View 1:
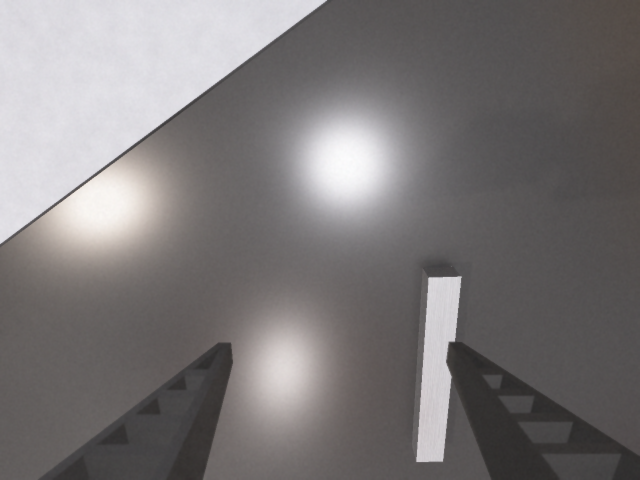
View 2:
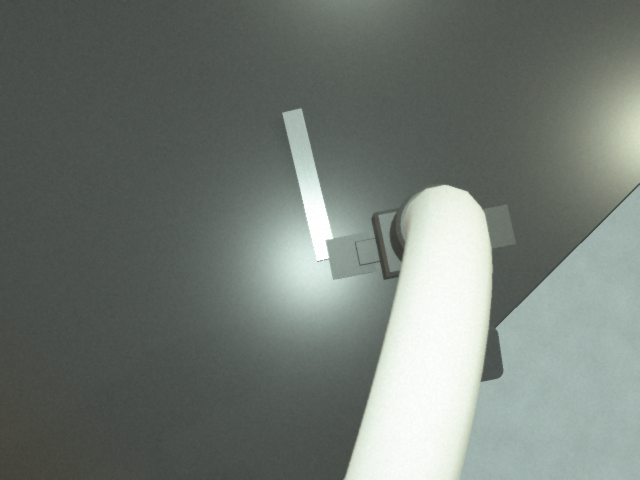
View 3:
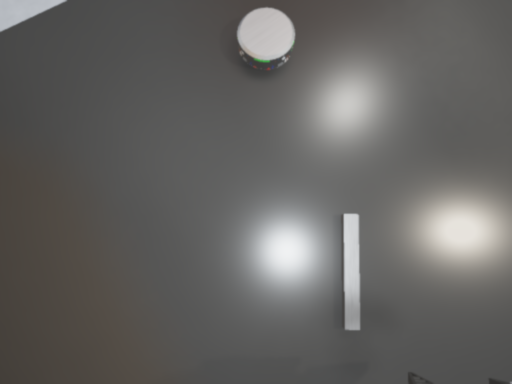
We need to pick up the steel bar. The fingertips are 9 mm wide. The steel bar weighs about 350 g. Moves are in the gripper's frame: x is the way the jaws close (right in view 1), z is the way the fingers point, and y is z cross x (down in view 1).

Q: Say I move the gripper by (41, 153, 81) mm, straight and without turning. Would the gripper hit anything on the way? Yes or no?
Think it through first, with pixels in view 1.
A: Path of the gripper's tip: (339, 352) to (389, 463)
Height above the table: 113 mm to 31 mm
Nothing is in the way.
Answer: No
